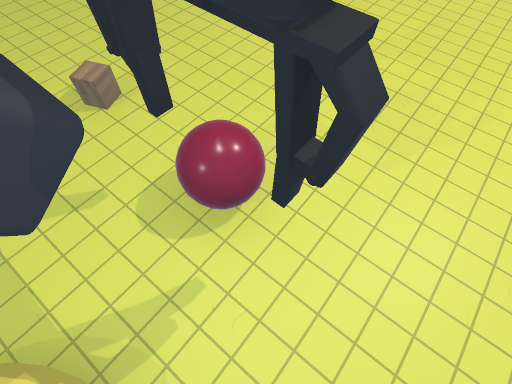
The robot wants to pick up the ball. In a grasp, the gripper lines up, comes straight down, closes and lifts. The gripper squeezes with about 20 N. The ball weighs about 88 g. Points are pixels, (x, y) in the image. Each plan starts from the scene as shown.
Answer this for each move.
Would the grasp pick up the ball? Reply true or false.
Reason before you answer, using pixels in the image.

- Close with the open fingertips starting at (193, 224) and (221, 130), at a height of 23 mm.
Way in: clear.
The fingers overlap it by 43 mm from their tips.
Width at the pads: 64 mm
Once gripped, the pads press on it about 10° from head-on.
Weight: about 88 g
Center of mass: (221, 165), 10 mm horizontally from the middle of where it's gripped
The pads can hold that.
Answer: true

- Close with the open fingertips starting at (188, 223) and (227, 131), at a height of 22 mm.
Way in: clear.
The fingers overlap it by 44 mm from their tips.
Width at the pads: 64 mm
Once gripped, the pads press on it about 10° from head-on.
Weight: about 88 g
Center of mass: (221, 165), 10 mm horizontally from the middle of where it's gripped
The pads can hold that.
Answer: true

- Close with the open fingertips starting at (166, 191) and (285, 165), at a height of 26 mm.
Way in: clear.
The fingers overlap it by 40 mm from their tips.
Width at the pads: 64 mm
Once gripped, the pads press on it head-on.
Weight: about 88 g
Center of mass: (221, 165), 8 mm horizontally from the middle of where it's gripped
The pads can hold that.
Answer: true

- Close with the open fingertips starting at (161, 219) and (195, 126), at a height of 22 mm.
Way in: clear.
The fingers overlap it by 30 mm from their tips.
They only catch its edge, so the first finger pushes it aside.
Answer: false

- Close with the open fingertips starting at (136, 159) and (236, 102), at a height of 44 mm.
Way in: clear.
The fingers overlap it by 5 mm from their tips.
They only catch its edge, so the first finger pushes it aside.
Answer: false

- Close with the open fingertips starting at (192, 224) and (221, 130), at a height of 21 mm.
Way in: clear.
The fingers overlap it by 44 mm from their tips.
Width at the pads: 64 mm
Once gripped, the pads press on it about 10° from head-on.
Weight: about 88 g
Center of mass: (221, 165), 11 mm horizontally from the middle of where it's gripped
The pads can hold that.
Answer: true
